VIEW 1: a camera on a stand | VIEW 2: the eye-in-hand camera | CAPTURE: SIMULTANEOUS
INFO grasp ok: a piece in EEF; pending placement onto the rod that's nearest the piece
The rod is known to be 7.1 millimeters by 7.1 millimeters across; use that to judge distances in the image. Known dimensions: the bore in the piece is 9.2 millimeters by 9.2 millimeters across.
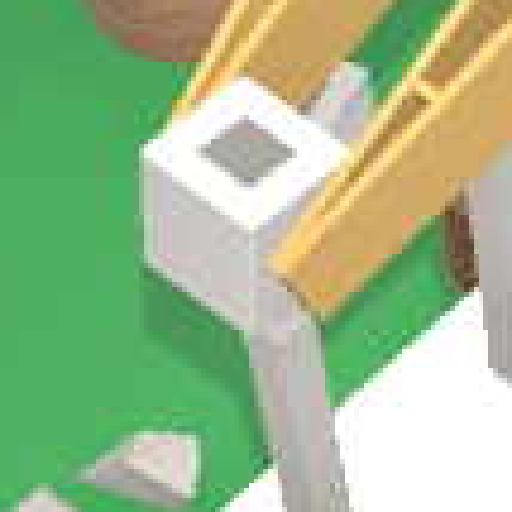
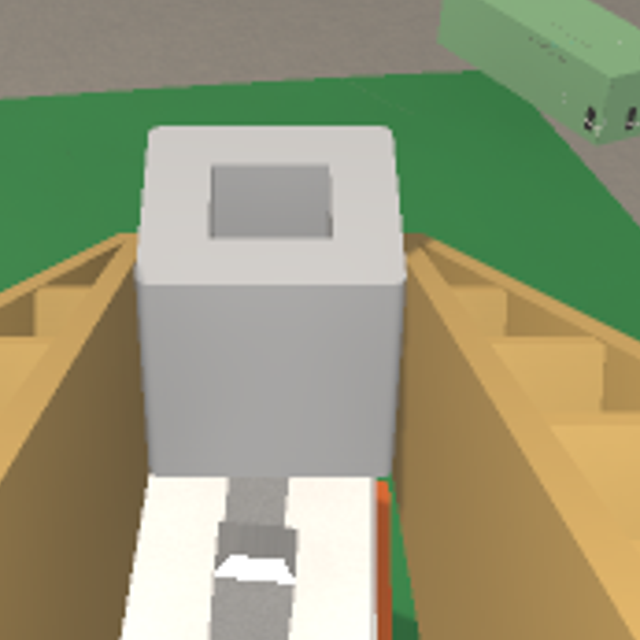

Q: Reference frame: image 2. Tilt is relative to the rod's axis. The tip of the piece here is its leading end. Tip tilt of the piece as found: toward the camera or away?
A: As found, the tip is tilted 8.2° away from the camera.
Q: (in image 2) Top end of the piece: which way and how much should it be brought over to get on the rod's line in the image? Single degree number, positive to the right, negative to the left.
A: 3.9°
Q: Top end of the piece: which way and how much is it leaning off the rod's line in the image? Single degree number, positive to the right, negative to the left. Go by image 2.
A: -3.9°
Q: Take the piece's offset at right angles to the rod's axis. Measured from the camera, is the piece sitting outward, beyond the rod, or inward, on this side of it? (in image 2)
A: Outward
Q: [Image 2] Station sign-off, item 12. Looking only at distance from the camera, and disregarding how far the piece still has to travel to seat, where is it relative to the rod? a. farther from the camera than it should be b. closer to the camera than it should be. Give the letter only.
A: a
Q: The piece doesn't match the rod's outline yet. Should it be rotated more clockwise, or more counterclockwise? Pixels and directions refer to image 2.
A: It should be rotated more clockwise.
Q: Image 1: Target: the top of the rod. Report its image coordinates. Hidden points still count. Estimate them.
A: x=275, y=310
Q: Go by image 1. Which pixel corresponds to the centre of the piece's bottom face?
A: x=245, y=259
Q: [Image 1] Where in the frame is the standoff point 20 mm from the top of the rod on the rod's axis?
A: x=255, y=216
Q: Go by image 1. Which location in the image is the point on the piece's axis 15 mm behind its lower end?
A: x=246, y=182
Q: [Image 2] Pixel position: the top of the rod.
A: x=257, y=541
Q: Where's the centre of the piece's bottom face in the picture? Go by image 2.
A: x=270, y=394
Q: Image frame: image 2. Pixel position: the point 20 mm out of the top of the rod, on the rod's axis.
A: x=275, y=355
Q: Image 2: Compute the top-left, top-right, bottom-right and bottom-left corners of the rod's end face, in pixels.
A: x=233, y=522, x=284, y=526, x=282, y=560, x=230, y=556
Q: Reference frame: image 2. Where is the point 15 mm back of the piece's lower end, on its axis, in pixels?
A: x=270, y=257
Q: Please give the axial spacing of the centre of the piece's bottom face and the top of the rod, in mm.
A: 13.8
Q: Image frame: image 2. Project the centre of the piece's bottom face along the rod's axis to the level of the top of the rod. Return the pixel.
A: x=258, y=519
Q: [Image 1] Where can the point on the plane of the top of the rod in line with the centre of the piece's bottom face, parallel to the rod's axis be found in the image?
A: x=259, y=323
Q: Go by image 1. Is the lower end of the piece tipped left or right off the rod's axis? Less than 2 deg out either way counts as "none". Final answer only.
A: Left
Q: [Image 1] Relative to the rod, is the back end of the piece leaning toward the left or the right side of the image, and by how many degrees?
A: Toward the right side, 8.9 degrees
